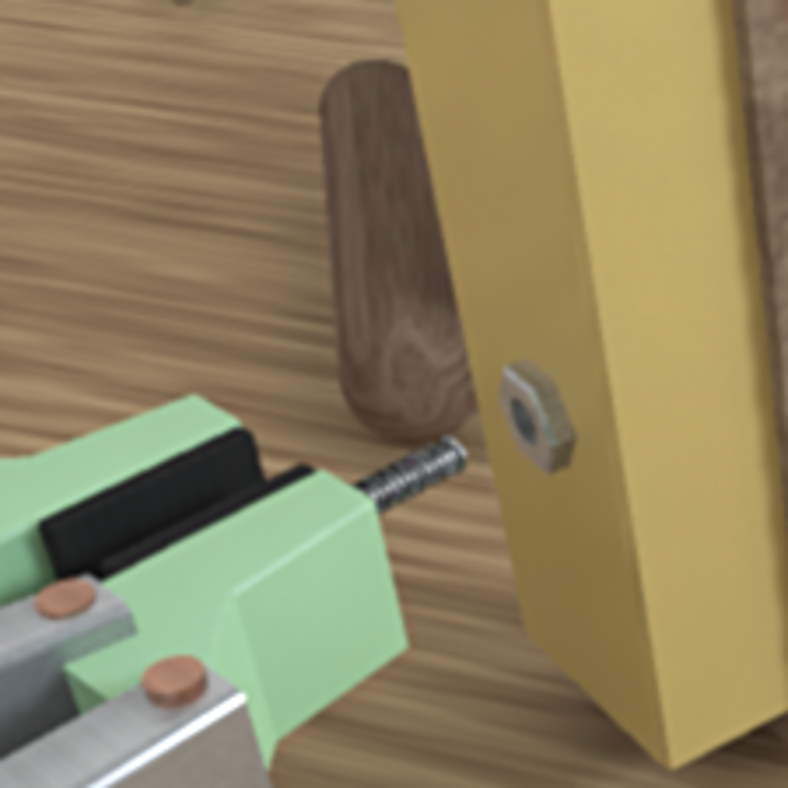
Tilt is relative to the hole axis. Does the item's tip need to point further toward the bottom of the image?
Yes
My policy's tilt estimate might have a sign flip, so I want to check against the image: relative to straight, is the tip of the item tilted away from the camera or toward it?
The tip is tilted away from the camera.
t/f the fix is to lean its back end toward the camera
false
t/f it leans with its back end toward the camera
true
